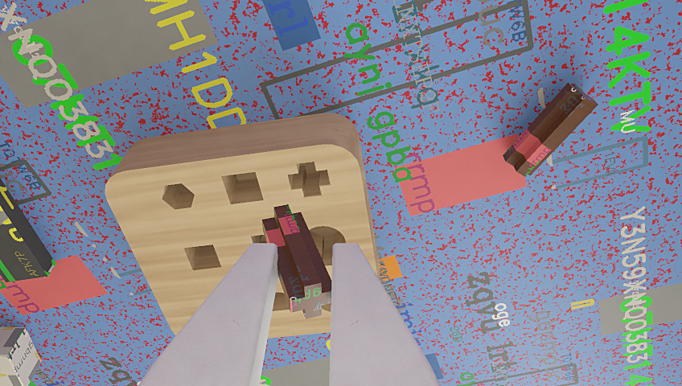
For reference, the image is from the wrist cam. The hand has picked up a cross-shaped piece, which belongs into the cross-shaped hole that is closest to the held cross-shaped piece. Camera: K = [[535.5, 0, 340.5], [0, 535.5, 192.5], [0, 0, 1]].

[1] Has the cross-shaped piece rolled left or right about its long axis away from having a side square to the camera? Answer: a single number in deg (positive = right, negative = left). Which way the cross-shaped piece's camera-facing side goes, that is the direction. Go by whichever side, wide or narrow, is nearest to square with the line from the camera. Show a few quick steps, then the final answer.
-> Across its tip, its midline runs from x=262, y=225 to x=301, y=217
Square to the camera, that would run from x=263, y=228 to x=300, y=214
So it's rolled about 14° right
So: +14
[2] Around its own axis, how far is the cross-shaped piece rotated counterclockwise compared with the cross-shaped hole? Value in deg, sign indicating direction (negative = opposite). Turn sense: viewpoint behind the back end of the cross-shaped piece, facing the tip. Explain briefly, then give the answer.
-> Across its tip, its midline runs from x=262, y=225 to x=301, y=217
Matched to the cross-shaped hole, that would run from x=262, y=227 to x=300, y=215
So it's rolled about 9° clockwise
So: -9
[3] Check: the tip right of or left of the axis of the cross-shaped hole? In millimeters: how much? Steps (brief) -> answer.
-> Tip at x=281, y=221, cross-shaped hole at x=308, y=180
Gap along the axis ≈ 27.6 mm
Pushed straight in, it lands at x=289, y=176
Its miss has a component of 20.0 px left
Scale that way ≈ 2.64 px/mm
Offset = 20.0 / 2.64 = 7.6 mm
So: Left, 7.6 mm
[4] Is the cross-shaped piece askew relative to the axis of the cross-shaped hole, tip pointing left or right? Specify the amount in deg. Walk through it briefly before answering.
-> Tip at x=281, y=221
30 mm back along its center line: x=306, y=282
If it were straight, that would be at x=271, y=284
The difference has a component of 33.8 px right
At about 3.43 px/mm, that's 33.8 / 3.43 = 9.9 mm
Its back end leans asin(9.9 / 30) = 19° that way, so its tip points left
So: Left, 19 degrees
